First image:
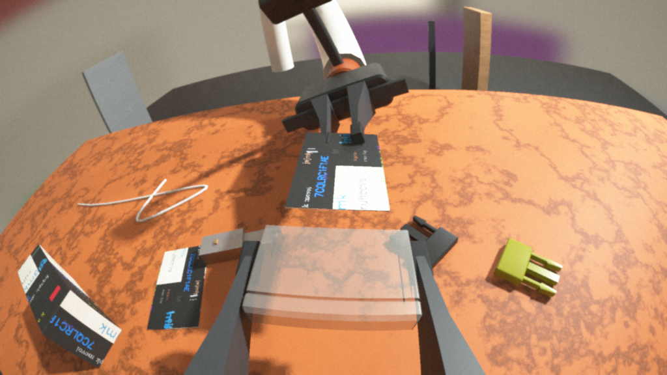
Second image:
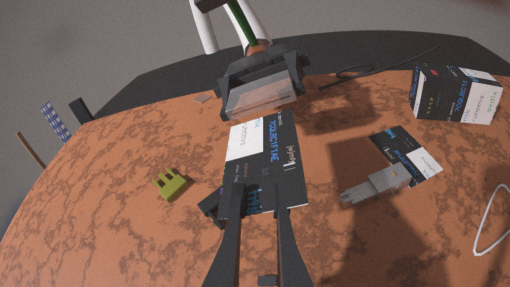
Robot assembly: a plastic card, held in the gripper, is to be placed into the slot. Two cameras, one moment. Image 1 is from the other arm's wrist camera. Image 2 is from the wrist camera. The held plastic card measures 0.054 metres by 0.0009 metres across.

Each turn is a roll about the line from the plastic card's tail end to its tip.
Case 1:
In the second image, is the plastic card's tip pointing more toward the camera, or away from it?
Away
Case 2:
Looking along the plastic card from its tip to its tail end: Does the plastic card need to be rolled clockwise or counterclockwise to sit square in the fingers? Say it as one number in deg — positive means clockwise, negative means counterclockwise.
-22
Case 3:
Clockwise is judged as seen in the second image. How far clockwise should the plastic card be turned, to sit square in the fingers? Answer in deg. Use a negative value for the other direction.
+22
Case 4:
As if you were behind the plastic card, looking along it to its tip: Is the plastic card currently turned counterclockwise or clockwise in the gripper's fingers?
Counterclockwise
